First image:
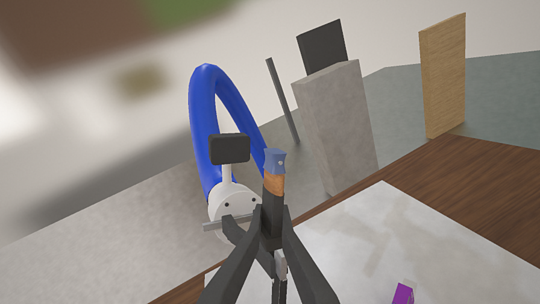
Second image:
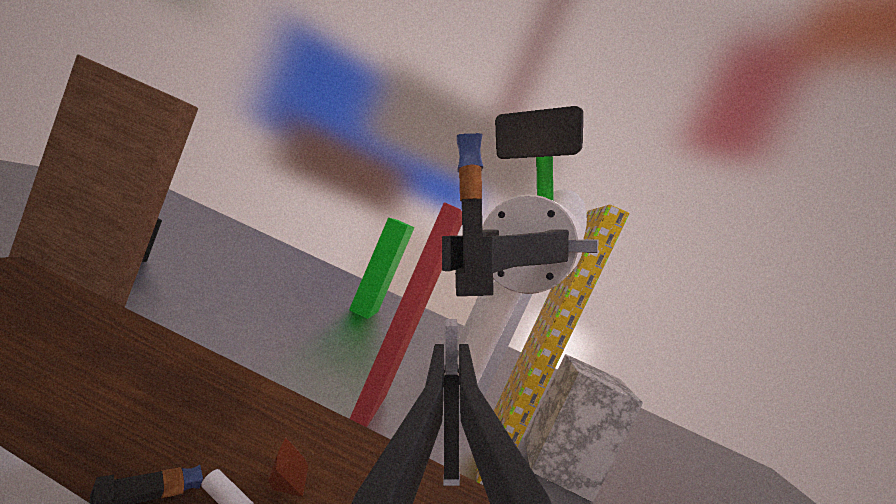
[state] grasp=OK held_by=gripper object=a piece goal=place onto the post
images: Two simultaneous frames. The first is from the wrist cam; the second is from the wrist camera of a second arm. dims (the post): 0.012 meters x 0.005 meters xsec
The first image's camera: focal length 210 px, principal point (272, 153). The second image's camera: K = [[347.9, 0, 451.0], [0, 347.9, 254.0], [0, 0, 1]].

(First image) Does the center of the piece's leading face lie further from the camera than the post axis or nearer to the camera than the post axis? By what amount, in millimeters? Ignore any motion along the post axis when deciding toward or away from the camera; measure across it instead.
nearer, 6 mm
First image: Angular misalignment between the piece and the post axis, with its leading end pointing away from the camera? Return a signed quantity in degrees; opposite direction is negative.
-3
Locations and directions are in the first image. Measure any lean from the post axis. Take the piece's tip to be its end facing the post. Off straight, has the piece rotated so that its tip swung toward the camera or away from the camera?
Toward the camera
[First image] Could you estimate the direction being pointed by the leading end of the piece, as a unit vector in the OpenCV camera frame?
[-0.05, 0.97, 0.23]
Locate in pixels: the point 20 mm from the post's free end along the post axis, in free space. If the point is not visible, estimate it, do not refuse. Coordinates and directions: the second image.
(451, 276)
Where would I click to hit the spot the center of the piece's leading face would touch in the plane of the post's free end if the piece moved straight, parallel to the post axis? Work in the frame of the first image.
(269, 256)
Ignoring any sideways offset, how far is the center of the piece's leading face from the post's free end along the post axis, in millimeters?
14 mm
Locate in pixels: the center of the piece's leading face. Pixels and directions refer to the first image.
(270, 240)
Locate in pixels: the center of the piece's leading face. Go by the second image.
(473, 290)
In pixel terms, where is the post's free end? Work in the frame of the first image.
(280, 251)
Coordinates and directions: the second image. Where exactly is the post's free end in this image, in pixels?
(451, 322)
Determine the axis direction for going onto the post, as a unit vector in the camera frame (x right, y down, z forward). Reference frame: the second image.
[0.00, 1.00, 0.06]
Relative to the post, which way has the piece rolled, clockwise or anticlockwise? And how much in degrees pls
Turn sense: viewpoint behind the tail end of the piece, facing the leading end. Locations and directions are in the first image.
clockwise, 1°
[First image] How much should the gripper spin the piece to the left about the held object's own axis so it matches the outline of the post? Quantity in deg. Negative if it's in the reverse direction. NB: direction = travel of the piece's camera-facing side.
-1
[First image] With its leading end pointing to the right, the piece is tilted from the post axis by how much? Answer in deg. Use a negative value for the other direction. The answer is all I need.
-1
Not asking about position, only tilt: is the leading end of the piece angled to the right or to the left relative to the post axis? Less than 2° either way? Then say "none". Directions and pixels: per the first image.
none
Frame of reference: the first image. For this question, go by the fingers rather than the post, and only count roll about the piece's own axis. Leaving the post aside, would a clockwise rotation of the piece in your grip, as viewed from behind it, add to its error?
No
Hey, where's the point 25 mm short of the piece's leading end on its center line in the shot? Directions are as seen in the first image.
(272, 207)
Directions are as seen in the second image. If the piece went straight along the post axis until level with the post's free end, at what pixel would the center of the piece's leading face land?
(473, 321)
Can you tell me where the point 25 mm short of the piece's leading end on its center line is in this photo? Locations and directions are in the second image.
(472, 233)
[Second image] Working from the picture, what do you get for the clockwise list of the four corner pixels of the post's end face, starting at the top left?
(446, 319), (457, 319), (457, 326), (445, 326)
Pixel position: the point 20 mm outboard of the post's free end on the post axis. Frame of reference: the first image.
(282, 227)
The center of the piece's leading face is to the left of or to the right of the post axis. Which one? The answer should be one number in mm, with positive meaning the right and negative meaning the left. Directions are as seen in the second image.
+10
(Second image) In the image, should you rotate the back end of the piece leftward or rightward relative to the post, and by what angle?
Rightward, 2°
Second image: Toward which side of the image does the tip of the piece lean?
Right
